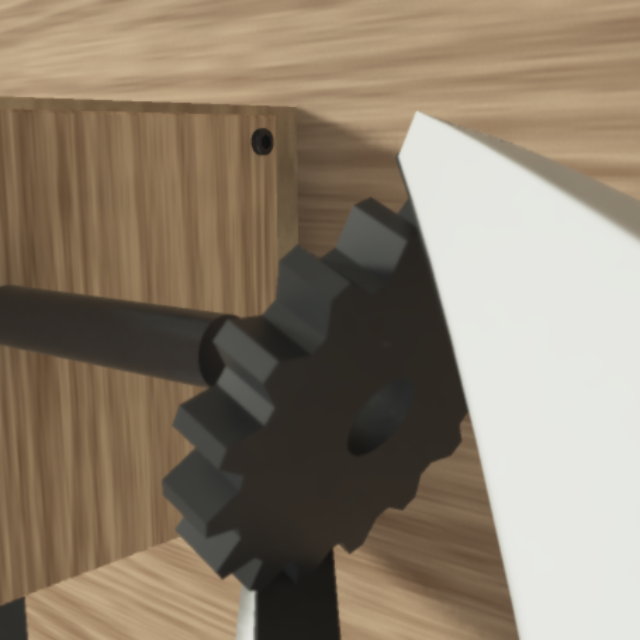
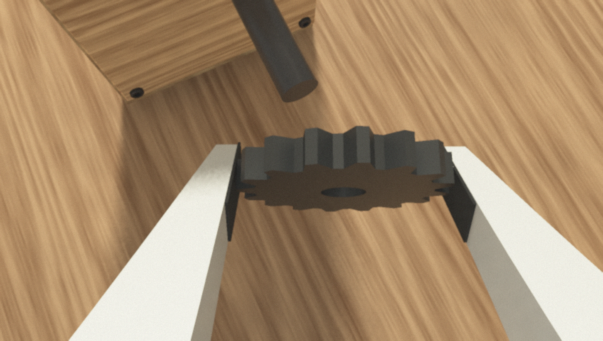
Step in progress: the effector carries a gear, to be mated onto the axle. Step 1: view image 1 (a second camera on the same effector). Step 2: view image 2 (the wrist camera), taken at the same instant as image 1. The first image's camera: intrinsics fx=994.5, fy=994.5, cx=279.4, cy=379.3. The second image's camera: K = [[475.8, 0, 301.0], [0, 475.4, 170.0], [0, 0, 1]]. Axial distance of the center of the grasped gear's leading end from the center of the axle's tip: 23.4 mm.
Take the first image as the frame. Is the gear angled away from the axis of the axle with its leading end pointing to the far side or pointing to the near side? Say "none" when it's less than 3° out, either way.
near side
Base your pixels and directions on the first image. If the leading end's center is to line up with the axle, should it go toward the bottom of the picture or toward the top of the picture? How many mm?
1.2 mm up
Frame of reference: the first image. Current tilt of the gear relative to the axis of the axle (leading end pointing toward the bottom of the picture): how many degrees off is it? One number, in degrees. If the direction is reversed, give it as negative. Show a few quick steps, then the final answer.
Leading end at (336, 381)
10 mm back along its center line: (397, 430)
If it were straight, that would be at (406, 394)
The difference has a component of 37.8 px toward the bottom of the picture
At about 8.9 px/mm, that's 37.8 / 8.9 = 4.2 mm
Its rear end leans asin(4.2 / 10) = 25° that way, so its leading end points toward the top of the picture
=> -25
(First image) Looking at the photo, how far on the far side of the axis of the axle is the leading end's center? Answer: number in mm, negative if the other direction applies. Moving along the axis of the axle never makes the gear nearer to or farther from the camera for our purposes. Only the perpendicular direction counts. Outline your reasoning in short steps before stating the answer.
The first image: leading end at (336, 381), axle at (226, 353)
The second image: leading end at (342, 162), axle at (300, 91)
Let g be the gap along the axis, d the offset away from the first image's camera, and s the offset downward in the first image
s ≈ 1.2 mm
In the first image it looks 13.4 mm out along the axis: 0.71 g + 0.7 d = 13.4
In the second image it looks 20.2 mm out along the axis: 0.93 g + 0.32 d - 0.17 s = 20.2
Solving: g = 23.6 mm, d = -4.8 mm
=> -4.8
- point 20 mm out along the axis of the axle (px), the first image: (339, 372)
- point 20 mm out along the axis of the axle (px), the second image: (334, 156)
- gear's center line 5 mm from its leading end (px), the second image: (343, 182)
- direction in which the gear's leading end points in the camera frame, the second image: [0.00, -0.96, 0.27]
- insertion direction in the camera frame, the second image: [-0.44, -0.87, 0.22]
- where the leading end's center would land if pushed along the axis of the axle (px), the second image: (301, 83)
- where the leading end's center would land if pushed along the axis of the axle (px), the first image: (201, 357)
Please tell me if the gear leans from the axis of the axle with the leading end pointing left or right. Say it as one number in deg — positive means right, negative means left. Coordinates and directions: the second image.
25
